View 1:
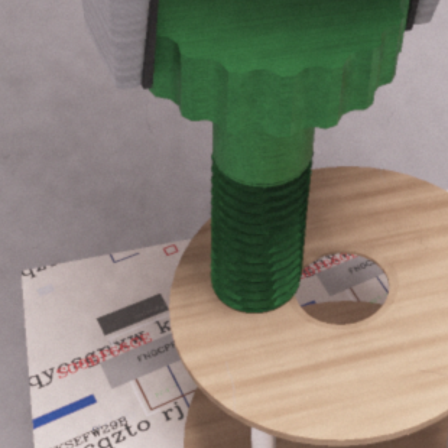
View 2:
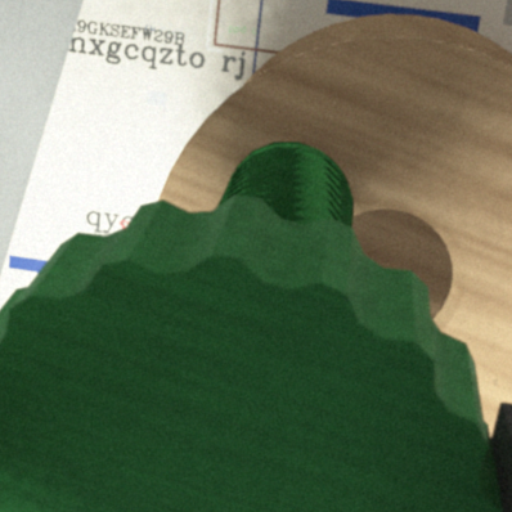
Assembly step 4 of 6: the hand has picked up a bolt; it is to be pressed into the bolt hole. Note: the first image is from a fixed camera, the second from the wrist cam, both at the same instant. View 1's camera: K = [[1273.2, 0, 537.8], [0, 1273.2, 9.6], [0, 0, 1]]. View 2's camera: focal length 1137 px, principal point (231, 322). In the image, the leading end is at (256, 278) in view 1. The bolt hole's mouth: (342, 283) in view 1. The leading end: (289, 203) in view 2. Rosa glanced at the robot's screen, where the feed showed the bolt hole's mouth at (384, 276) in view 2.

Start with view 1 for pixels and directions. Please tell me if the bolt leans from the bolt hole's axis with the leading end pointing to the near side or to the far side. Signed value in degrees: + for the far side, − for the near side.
4

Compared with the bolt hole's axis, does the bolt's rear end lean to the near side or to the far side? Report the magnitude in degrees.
Near side, 4°

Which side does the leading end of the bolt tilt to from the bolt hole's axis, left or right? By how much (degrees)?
Left, 3°

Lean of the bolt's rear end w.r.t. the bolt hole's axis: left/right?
Right
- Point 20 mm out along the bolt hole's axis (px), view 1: (343, 221)
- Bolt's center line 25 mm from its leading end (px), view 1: (260, 205)
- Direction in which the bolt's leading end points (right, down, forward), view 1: [-0.18, 0.74, 0.65]
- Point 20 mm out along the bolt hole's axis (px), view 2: (382, 317)
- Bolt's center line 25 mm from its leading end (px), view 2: (273, 261)
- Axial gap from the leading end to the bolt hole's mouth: 1 mm
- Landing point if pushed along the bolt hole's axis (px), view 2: (289, 201)
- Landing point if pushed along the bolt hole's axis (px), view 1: (256, 280)
